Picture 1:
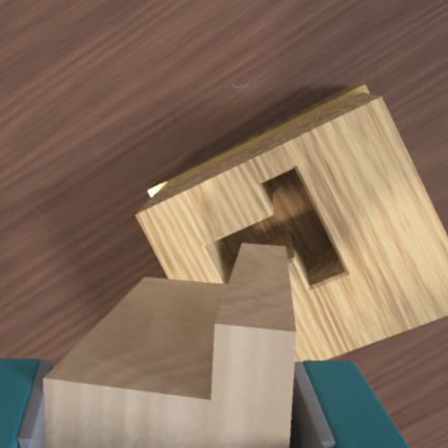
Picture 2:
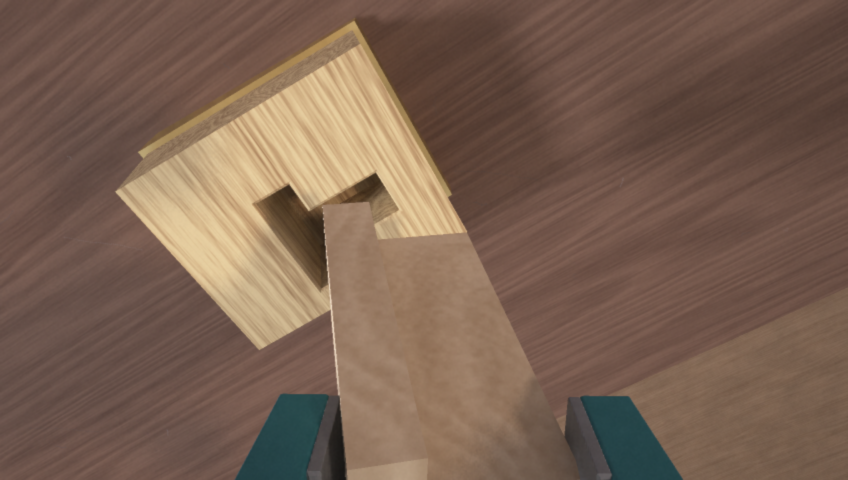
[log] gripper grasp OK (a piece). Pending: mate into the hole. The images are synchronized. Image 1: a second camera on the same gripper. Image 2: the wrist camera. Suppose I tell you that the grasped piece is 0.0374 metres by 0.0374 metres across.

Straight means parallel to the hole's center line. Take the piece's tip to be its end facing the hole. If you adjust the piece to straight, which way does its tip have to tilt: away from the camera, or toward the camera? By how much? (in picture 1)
Toward the camera, 7.0 degrees
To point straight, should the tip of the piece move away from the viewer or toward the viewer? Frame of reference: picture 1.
toward
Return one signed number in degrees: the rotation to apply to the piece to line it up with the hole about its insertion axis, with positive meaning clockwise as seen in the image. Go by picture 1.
-28.7
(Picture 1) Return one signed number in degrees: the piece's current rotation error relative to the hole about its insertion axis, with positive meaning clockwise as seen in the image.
28.7
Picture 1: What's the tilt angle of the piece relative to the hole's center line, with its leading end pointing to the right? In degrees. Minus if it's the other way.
1.6
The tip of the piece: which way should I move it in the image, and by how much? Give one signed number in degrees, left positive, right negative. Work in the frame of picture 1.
1.6°
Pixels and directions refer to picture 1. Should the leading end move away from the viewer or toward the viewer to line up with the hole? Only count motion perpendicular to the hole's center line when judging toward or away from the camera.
Toward
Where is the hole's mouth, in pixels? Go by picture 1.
(265, 244)
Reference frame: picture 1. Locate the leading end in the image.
(211, 309)
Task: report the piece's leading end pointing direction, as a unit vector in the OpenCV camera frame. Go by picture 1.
[0.22, -0.08, 0.97]
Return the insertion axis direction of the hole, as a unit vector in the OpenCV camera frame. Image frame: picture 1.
[0.21, -0.21, 0.96]
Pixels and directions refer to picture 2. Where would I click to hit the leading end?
(397, 260)
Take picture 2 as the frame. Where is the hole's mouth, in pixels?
(338, 221)
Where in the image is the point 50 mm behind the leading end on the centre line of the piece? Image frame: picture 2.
(436, 405)
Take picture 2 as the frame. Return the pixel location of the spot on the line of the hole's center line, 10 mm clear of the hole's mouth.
(340, 233)
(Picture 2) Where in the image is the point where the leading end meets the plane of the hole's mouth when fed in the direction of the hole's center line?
(380, 200)
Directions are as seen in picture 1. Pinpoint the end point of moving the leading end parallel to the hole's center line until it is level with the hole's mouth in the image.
(222, 260)
